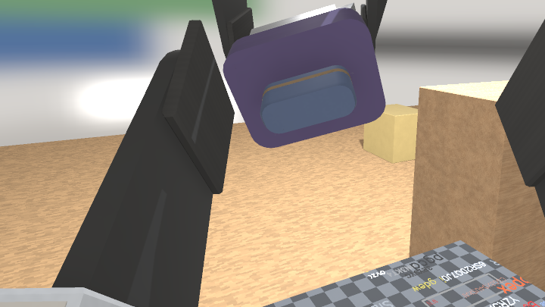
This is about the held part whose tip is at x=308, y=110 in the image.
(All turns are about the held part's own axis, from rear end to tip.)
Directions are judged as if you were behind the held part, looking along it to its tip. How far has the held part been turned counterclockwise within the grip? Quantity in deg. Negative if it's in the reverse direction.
-13.0

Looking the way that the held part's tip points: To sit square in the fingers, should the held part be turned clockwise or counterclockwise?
counterclockwise
